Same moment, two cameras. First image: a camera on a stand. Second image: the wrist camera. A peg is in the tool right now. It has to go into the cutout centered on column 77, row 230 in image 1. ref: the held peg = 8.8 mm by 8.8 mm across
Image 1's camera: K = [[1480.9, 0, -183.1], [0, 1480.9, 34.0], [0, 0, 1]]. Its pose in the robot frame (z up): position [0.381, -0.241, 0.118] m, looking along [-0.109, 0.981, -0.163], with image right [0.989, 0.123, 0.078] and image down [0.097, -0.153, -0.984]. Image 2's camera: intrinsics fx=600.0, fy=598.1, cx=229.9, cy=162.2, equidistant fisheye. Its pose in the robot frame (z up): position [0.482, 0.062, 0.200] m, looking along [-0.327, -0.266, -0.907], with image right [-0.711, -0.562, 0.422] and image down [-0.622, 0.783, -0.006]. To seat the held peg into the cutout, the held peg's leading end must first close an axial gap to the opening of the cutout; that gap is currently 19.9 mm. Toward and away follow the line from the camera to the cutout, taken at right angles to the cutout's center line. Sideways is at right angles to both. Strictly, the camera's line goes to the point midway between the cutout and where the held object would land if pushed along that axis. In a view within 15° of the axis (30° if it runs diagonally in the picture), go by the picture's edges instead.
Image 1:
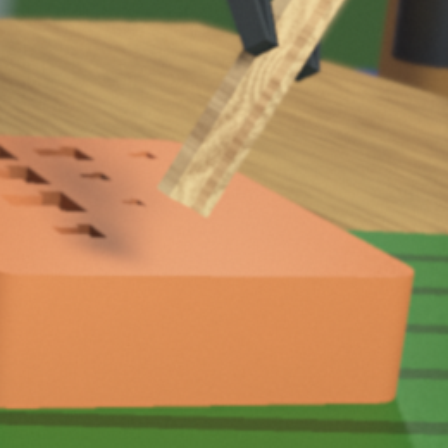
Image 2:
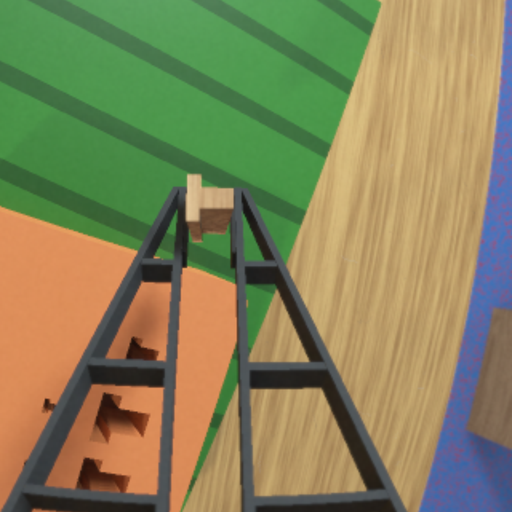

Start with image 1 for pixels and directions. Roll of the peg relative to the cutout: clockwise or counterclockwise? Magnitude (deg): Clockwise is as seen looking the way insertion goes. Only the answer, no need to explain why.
15.5 degrees counterclockwise
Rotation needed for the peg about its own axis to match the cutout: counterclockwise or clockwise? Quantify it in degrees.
15.5 degrees clockwise
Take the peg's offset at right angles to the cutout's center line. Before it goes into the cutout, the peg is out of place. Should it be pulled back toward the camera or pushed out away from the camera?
Pushed out
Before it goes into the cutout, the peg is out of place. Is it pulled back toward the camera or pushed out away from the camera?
Pulled back
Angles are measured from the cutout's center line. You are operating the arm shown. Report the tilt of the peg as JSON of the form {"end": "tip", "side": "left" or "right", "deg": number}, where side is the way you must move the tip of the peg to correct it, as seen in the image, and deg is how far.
{"end": "tip", "side": "right", "deg": 24.3}
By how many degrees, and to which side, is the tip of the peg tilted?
24.3° to the left
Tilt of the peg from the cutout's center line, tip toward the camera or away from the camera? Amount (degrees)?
7.8 degrees toward
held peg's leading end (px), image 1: (177, 199)
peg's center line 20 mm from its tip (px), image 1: (234, 109)
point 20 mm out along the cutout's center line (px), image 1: (87, 141)
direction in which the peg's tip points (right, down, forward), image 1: [-0.50, 0.86, 0.12]
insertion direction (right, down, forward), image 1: [-0.08, 0.98, 0.16]
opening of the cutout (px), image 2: (142, 355)
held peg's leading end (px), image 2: (209, 226)
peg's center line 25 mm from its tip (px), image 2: (209, 216)
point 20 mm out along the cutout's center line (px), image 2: (163, 375)
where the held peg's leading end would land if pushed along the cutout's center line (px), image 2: (184, 220)
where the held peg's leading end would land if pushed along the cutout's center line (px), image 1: (165, 300)
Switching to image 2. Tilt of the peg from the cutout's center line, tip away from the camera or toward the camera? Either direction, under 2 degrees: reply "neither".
away
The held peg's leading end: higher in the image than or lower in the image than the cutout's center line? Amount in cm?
4.26 cm higher
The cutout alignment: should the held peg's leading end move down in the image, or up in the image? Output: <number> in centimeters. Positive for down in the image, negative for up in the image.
4.26
